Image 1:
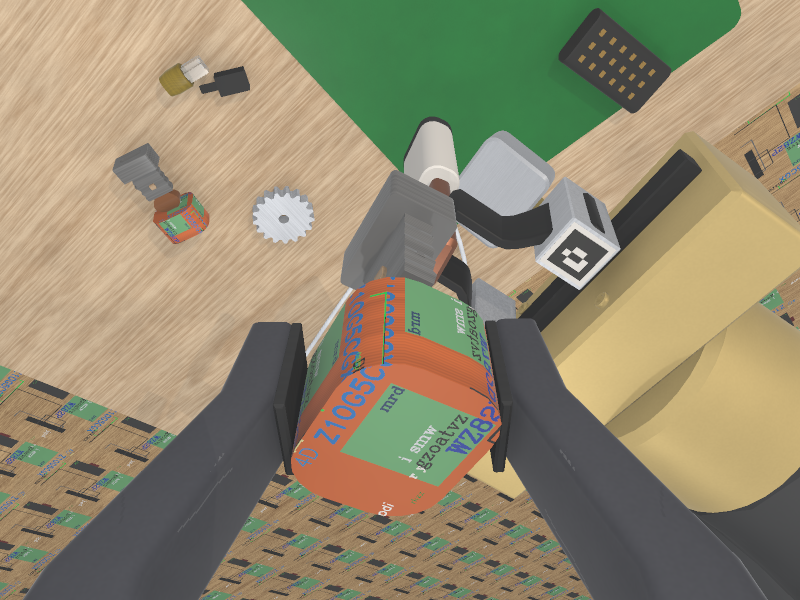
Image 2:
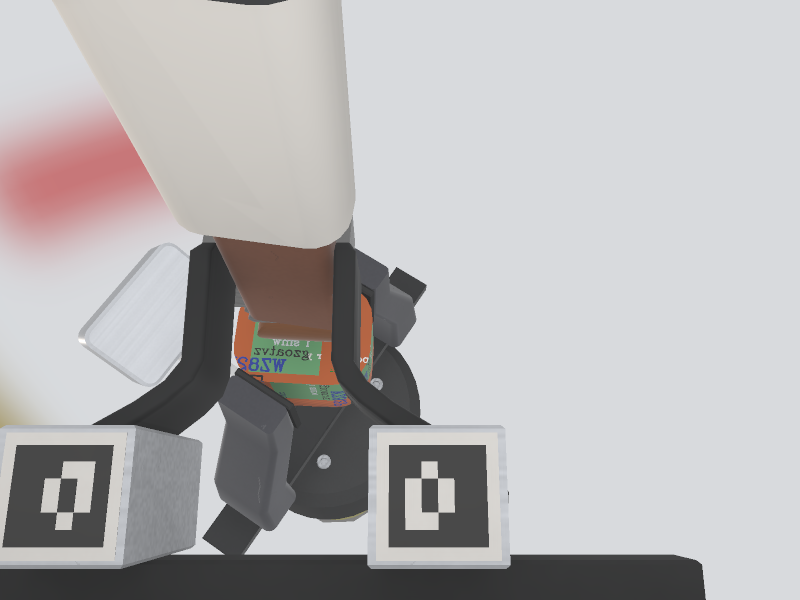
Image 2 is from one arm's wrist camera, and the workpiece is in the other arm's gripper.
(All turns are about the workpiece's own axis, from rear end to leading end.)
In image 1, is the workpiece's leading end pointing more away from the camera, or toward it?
away
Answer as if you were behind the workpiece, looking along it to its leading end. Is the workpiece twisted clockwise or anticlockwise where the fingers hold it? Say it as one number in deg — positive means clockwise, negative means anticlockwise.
29.6
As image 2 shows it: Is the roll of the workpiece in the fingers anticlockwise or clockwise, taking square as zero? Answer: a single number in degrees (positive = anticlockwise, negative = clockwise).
29.6
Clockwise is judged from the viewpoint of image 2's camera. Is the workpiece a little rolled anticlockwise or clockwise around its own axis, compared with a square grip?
anticlockwise
